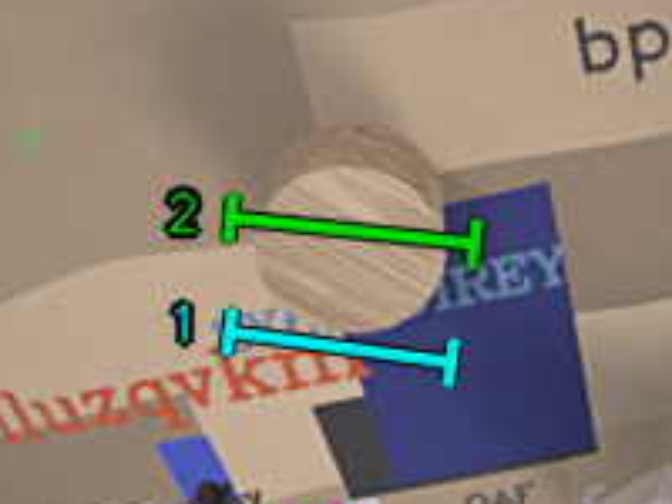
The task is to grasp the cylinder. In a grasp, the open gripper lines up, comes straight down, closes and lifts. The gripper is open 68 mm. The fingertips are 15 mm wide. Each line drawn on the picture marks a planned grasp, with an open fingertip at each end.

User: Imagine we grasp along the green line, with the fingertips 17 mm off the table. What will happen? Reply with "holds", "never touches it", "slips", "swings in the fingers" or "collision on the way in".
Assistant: holds
